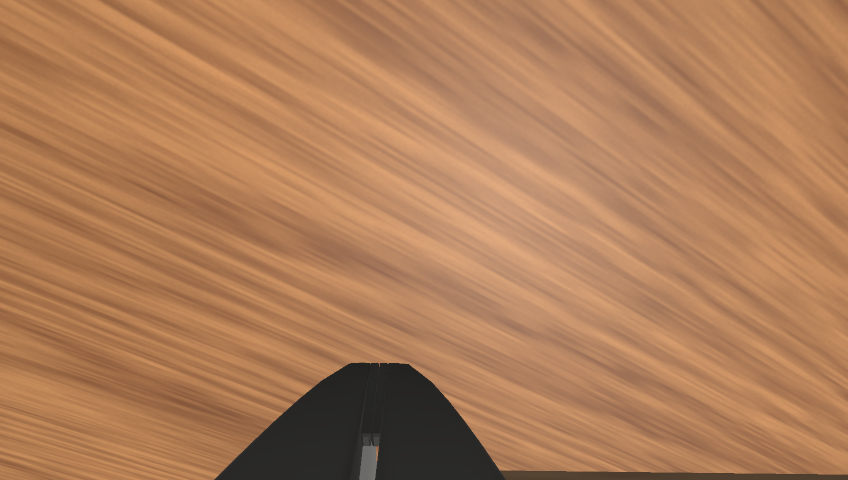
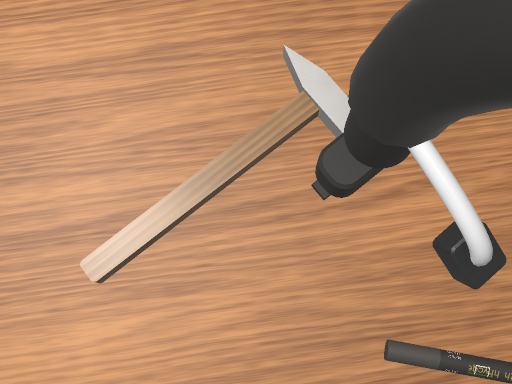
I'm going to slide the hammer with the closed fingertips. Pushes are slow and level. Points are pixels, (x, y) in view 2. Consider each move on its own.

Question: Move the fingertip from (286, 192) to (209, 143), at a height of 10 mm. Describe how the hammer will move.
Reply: It slides, and turns clockwise by about 25° (seen from above).

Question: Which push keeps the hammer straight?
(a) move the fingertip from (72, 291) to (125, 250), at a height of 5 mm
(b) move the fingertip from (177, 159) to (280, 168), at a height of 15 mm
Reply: (a)

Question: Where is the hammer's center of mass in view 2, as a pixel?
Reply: (306, 109)

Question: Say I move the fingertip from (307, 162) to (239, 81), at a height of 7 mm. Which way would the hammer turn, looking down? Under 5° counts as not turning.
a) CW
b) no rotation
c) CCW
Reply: a
